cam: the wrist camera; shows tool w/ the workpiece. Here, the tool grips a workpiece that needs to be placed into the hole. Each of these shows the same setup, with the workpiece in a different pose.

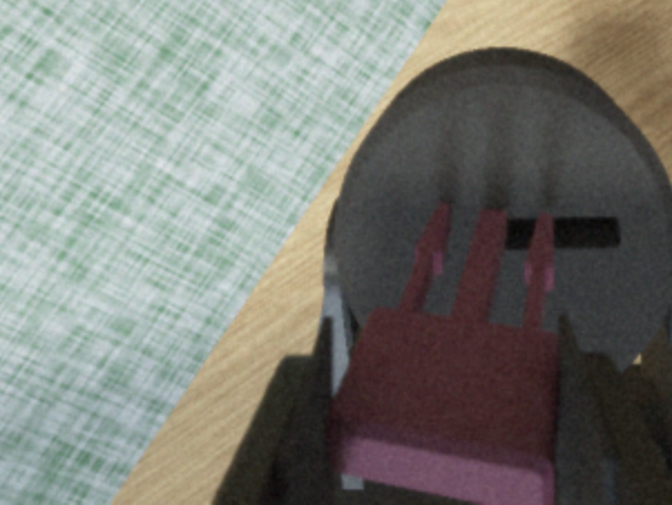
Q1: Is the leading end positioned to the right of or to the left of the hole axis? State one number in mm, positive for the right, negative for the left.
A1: -9

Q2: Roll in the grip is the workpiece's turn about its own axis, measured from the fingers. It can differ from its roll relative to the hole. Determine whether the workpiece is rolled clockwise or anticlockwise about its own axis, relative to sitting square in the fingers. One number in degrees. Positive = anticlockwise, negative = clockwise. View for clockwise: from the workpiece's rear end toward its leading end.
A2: 2.5

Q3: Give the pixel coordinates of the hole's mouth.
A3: (554, 233)

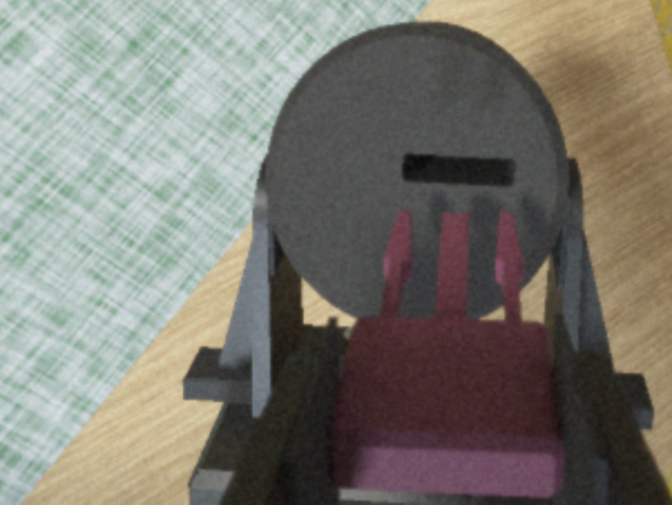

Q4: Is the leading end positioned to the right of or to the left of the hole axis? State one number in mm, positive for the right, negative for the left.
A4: 0

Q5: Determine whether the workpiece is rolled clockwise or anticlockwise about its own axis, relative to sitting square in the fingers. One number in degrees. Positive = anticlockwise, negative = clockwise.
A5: 0.0

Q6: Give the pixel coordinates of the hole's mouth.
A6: (458, 170)
